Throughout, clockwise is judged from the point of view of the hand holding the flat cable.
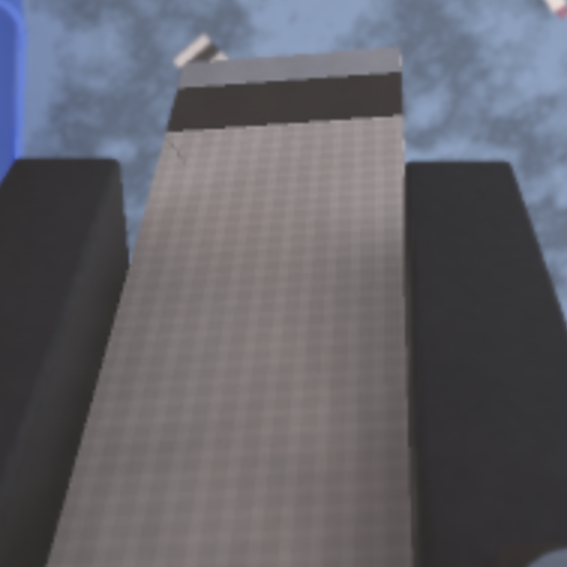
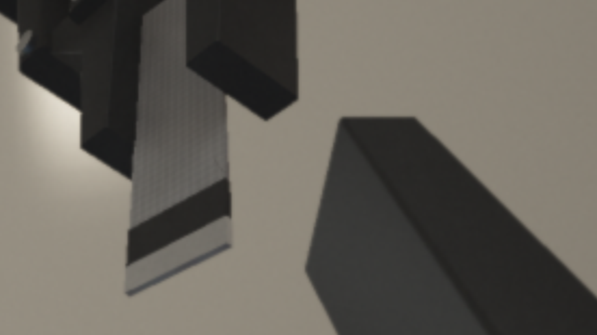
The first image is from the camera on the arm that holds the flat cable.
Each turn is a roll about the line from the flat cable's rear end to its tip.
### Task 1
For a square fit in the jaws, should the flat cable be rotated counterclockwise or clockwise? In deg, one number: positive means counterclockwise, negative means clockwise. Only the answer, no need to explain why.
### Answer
-5
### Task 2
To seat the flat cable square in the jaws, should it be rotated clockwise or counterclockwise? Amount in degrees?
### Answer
5° clockwise
